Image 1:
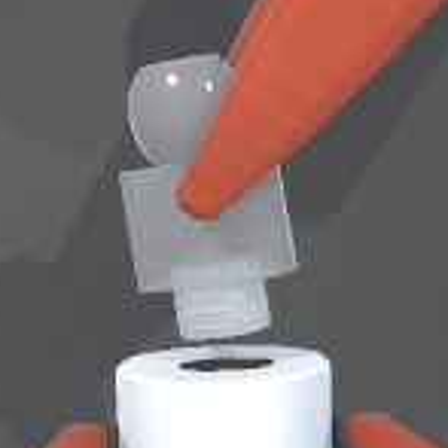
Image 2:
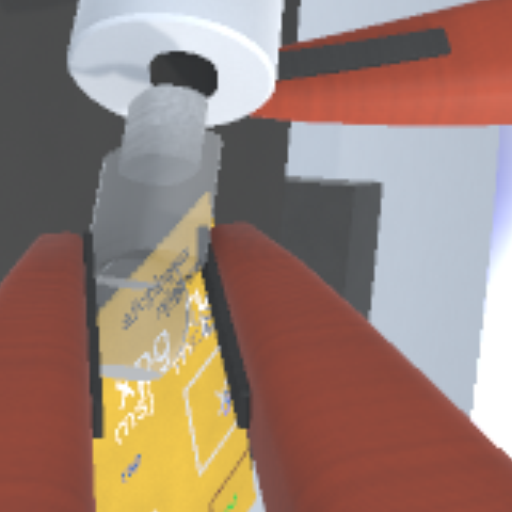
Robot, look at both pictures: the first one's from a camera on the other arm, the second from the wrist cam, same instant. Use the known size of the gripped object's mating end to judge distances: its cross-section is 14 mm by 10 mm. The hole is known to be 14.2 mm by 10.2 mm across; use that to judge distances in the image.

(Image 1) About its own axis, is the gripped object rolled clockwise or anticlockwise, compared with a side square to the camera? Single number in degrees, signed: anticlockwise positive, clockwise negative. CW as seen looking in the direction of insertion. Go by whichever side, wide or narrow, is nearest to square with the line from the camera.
-26

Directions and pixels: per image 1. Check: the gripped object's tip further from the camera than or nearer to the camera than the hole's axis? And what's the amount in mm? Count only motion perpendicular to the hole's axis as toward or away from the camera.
1.6 mm further

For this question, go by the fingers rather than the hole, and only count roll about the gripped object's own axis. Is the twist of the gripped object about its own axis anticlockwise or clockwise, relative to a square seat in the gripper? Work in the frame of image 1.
Clockwise

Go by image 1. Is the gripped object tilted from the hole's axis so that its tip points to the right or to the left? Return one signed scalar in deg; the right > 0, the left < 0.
8

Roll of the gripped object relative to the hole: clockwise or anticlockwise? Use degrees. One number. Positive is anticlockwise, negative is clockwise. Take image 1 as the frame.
-30
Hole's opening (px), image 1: (226, 364)
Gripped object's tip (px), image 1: (226, 331)
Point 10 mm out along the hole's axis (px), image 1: (225, 299)
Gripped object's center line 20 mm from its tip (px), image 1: (203, 203)
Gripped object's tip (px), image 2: (168, 102)
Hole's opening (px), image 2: (183, 77)
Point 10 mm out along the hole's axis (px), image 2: (174, 133)
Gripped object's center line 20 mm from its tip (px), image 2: (148, 227)
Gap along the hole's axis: 4.8 mm
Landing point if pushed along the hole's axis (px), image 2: (172, 75)
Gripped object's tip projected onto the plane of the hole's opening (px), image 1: (226, 362)
